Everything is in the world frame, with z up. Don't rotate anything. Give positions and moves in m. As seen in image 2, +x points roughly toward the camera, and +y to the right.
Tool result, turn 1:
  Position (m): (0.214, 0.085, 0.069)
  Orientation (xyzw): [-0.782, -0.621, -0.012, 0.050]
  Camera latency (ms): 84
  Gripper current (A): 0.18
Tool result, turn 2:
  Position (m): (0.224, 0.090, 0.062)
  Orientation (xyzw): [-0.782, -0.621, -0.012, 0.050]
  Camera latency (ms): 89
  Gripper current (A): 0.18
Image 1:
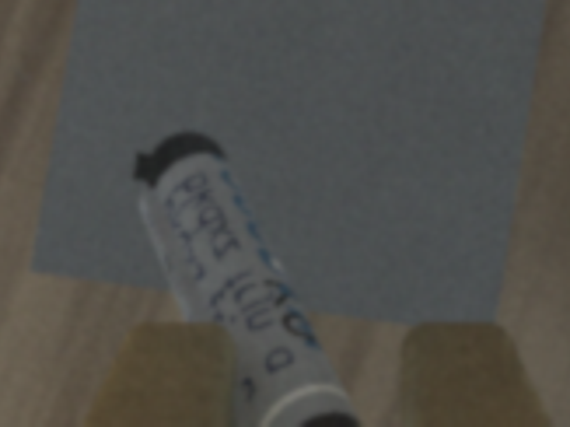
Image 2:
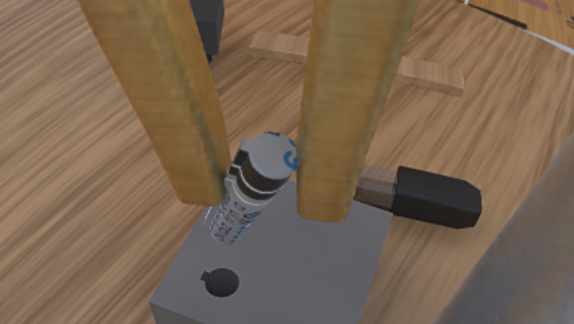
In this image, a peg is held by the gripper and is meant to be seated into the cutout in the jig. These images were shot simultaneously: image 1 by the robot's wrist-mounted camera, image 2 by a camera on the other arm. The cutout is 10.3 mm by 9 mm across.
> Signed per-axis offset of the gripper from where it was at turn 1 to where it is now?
(0.010, 0.005, -0.007)
